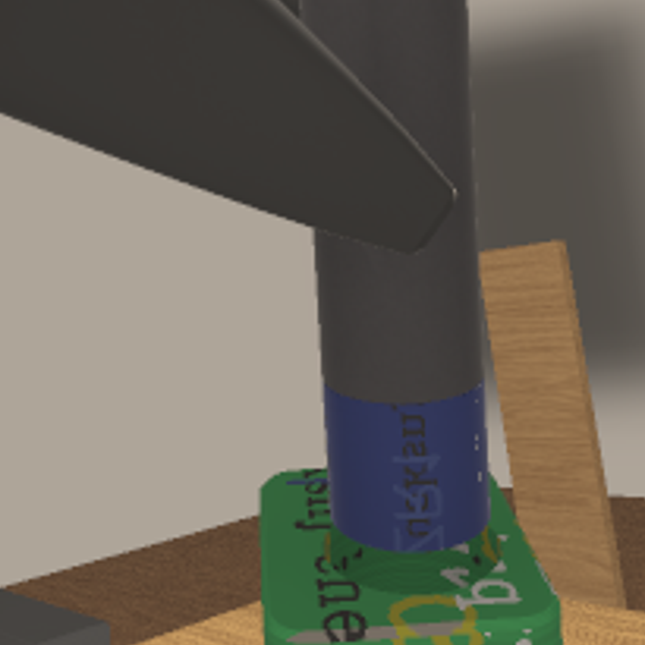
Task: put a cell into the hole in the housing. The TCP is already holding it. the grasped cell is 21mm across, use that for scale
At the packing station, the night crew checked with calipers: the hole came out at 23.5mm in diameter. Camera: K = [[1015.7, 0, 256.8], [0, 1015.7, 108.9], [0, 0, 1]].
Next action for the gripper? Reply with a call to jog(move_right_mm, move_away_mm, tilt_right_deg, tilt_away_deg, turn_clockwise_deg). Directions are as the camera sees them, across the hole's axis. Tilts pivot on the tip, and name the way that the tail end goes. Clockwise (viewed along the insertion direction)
jog(0.0, 0.0, 0, 0, 0)
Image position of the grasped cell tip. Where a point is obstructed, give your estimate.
(409,513)
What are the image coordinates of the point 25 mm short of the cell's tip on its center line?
(399,328)
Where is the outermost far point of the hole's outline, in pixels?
(408,501)
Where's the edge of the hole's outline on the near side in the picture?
(413,594)
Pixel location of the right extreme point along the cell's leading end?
(490,512)
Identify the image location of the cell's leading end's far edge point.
(407,476)
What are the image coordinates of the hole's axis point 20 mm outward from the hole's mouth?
(403,398)
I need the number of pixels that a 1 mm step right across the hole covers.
7.6
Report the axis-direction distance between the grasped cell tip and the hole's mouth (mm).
4.3
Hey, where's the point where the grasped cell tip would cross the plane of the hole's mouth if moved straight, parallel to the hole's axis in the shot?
(411,544)
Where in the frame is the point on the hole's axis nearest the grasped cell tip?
(409,513)
